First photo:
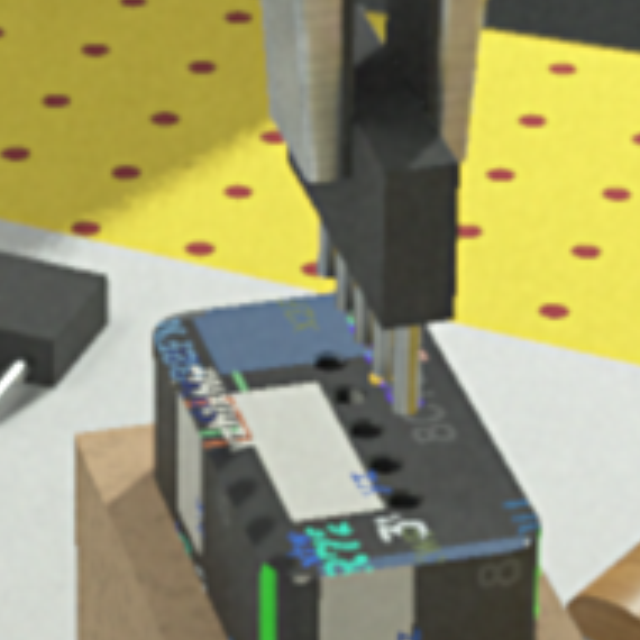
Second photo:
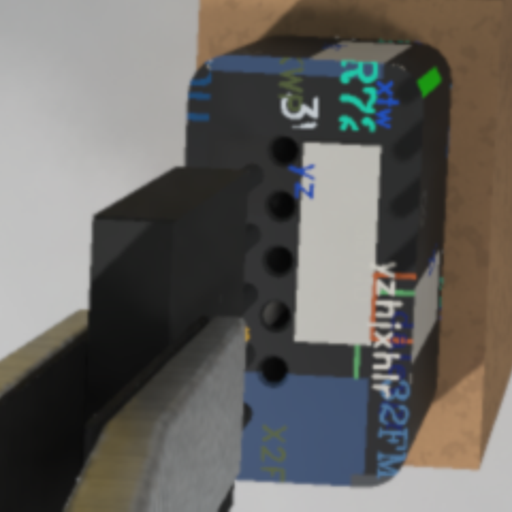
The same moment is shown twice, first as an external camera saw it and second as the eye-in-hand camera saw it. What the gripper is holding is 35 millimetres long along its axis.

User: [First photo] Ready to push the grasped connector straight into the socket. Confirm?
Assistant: Yes. It's lined up and straight, so slide it straight in.
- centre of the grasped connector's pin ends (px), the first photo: (366, 339)
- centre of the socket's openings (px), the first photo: (365, 428)
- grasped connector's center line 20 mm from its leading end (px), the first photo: (369, 195)
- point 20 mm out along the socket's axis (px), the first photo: (368, 287)
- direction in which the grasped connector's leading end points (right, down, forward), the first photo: [0.02, 0.88, 0.48]
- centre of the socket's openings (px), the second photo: (278, 260)
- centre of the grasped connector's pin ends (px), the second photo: (246, 294)
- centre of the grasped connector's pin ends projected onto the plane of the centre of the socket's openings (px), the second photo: (278, 263)
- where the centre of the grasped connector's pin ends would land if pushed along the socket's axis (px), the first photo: (364, 427)
